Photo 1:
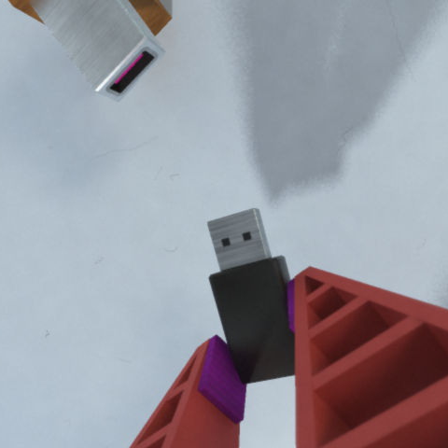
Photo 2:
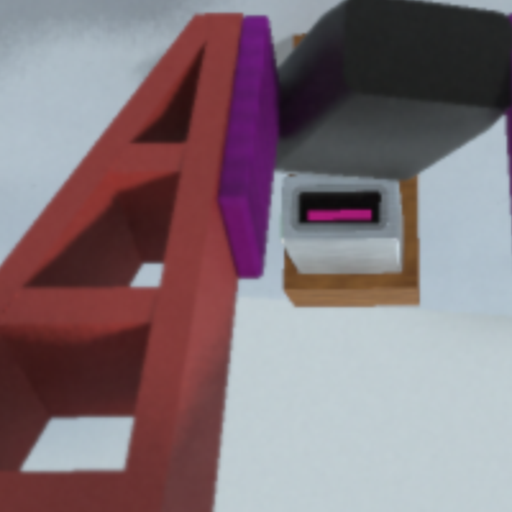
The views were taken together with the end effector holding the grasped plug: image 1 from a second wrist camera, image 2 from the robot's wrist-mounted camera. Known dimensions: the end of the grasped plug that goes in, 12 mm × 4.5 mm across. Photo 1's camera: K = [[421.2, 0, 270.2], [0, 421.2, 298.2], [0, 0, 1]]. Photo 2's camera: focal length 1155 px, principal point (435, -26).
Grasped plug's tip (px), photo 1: (232, 215)
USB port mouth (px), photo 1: (132, 72)
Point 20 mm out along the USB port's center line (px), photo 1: (182, 140)
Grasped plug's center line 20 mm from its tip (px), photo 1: (255, 297)
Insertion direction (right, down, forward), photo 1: [-0.59, -0.80, -0.04]
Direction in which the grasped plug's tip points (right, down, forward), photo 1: [-0.26, -0.96, -0.12]
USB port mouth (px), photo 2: (339, 207)
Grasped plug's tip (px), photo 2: (308, 157)
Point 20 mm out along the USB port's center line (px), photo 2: (327, 172)
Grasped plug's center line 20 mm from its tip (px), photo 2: (362, 110)
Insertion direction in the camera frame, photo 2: [0.00, 0.42, 0.91]
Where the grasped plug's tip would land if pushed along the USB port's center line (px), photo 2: (337, 235)
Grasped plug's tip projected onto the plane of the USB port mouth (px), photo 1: (123, 66)
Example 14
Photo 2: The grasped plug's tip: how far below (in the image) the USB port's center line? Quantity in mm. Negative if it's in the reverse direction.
4.2
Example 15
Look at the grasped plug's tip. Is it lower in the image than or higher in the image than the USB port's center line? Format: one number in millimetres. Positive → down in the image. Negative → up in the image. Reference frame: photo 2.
4.2
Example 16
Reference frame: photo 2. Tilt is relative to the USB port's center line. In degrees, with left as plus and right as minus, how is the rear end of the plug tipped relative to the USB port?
-21.8°
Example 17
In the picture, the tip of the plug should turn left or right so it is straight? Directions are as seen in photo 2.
right
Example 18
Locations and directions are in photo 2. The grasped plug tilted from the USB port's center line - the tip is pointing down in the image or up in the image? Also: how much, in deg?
1.4° up
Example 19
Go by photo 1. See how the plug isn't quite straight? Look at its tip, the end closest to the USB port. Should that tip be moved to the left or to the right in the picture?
Left
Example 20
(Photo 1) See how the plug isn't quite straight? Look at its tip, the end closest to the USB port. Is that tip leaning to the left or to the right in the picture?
Right
